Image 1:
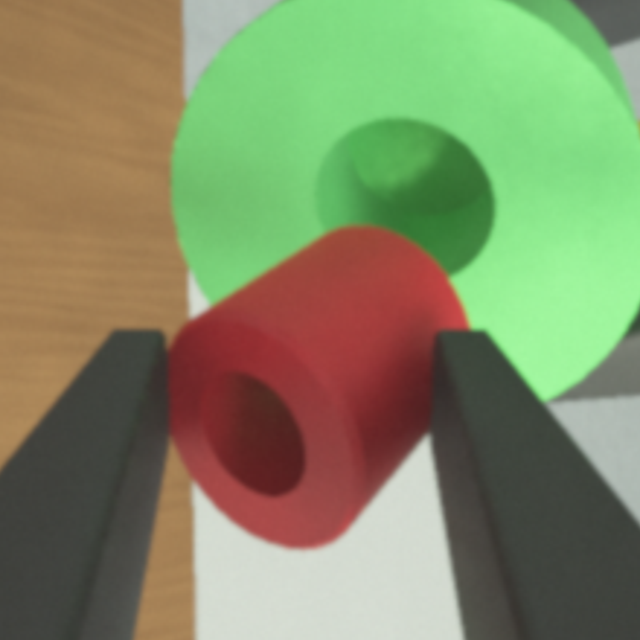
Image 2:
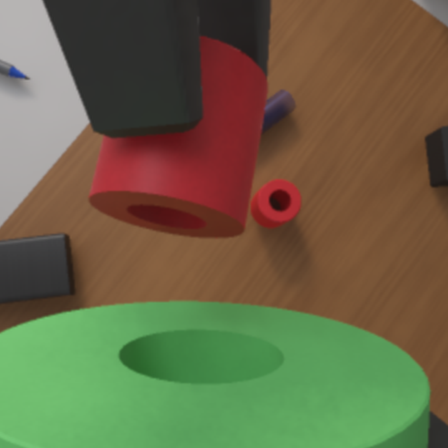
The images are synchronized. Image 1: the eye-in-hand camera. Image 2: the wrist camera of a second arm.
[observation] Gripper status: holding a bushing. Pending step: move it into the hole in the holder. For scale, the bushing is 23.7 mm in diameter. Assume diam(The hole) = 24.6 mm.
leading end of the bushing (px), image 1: (377, 323)
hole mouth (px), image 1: (403, 203)
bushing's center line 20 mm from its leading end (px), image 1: (274, 413)
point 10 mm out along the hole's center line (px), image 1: (390, 237)
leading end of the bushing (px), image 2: (166, 217)
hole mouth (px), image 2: (200, 352)
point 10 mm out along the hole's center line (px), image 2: (201, 286)
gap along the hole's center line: 20.1 mm
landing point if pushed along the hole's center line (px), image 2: (165, 347)
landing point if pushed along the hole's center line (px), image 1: (404, 241)

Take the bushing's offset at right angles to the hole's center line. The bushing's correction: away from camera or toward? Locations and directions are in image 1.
Toward the camera.

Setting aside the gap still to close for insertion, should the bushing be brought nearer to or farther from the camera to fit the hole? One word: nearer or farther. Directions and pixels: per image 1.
nearer

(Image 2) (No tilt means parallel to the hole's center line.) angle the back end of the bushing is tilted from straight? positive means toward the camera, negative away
-17°

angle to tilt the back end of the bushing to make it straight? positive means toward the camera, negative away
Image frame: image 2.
+17°

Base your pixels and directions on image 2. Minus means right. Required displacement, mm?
-5.3 mm

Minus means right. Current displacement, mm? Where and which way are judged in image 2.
5.3 mm
